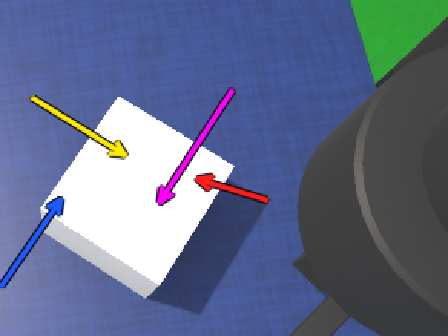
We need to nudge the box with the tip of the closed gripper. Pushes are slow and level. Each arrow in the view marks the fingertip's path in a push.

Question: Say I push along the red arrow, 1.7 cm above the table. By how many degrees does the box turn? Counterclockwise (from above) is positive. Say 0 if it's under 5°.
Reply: 18
